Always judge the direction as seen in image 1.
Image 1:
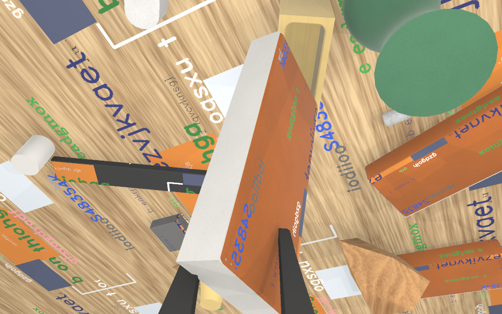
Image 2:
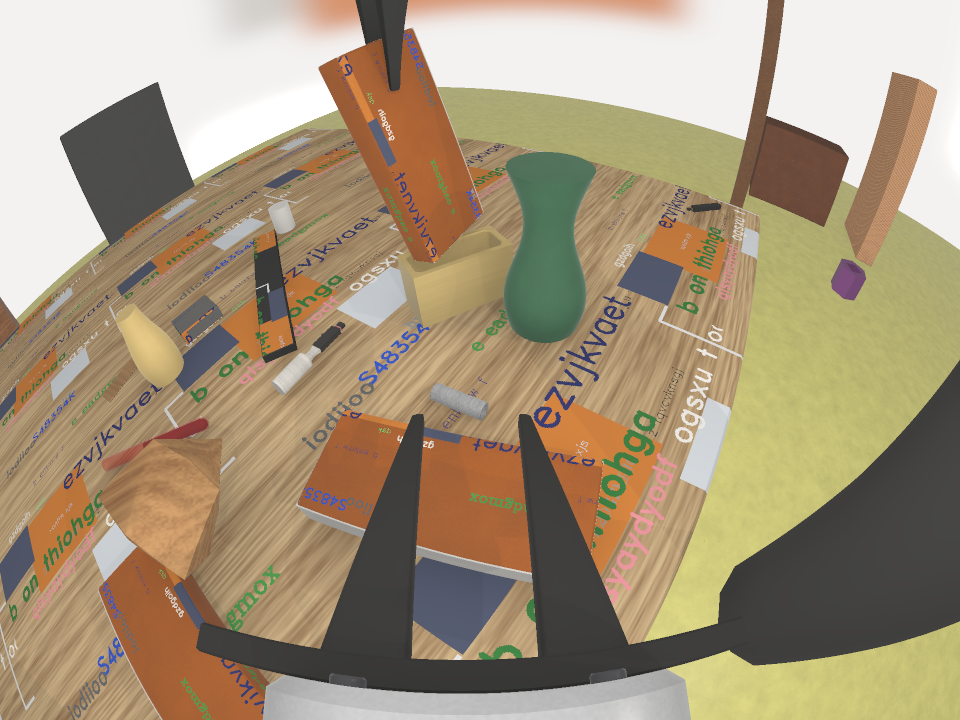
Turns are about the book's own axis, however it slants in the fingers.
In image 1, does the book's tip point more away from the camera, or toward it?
Away

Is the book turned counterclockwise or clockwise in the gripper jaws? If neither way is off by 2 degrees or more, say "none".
Counterclockwise
